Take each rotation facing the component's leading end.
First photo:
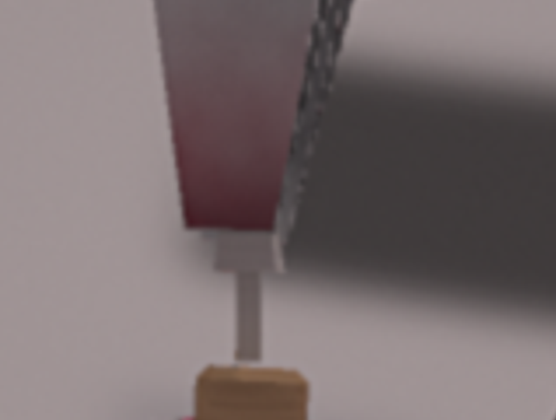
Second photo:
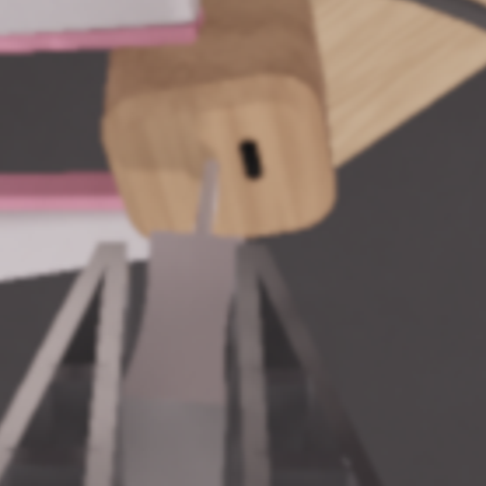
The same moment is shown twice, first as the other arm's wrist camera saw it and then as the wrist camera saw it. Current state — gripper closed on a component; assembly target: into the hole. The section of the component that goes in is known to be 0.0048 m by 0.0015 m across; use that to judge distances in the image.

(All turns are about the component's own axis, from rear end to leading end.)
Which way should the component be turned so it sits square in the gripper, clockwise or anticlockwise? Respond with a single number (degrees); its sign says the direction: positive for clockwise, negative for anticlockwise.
0
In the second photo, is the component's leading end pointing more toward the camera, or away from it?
Away
